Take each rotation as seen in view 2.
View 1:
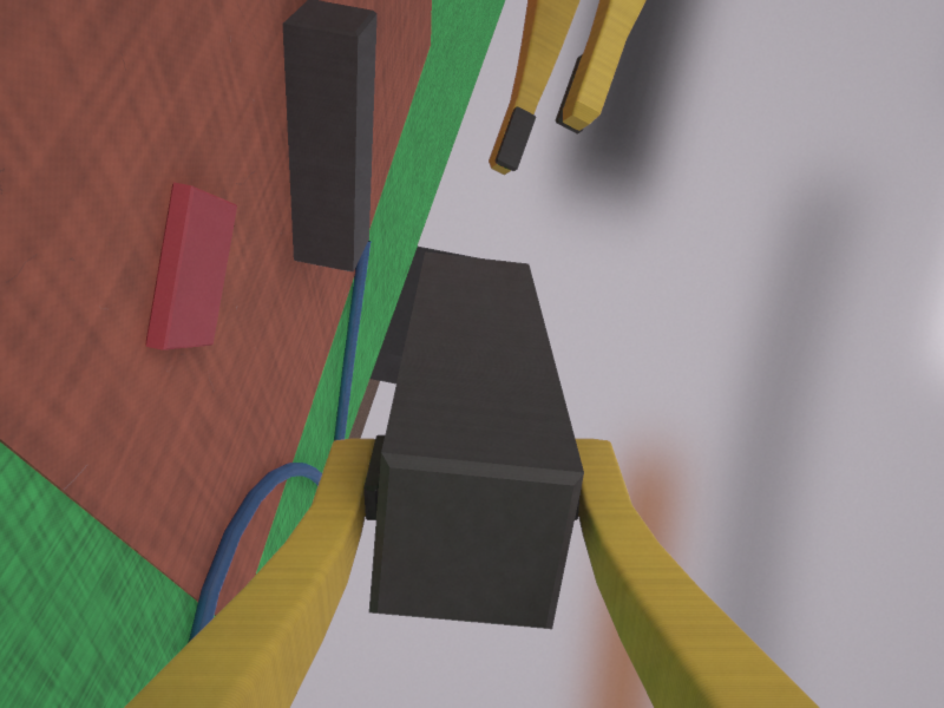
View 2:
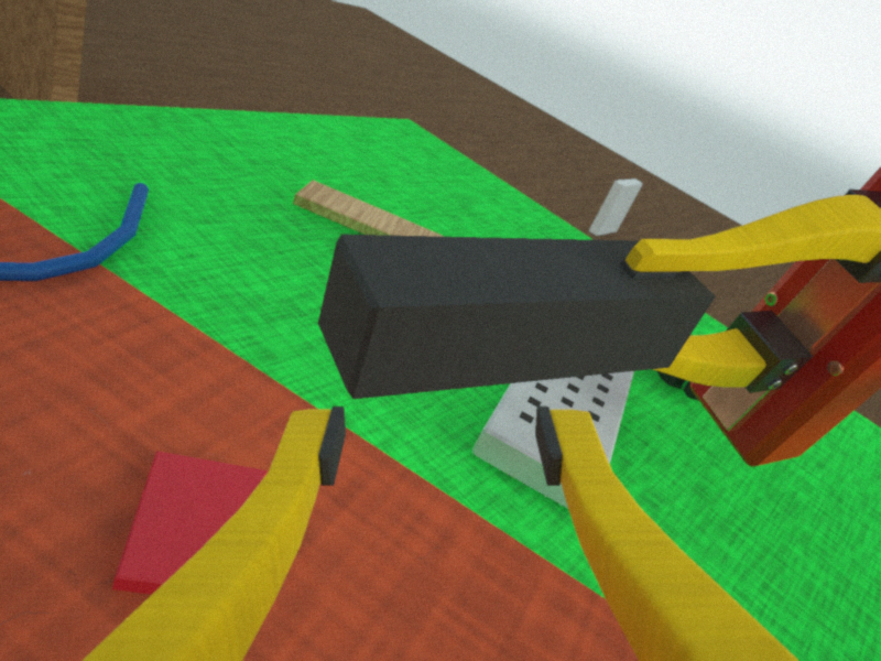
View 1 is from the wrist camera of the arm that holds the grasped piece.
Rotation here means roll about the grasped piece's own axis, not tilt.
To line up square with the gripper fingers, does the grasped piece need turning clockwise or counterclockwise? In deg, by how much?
Clockwise, 6.6°
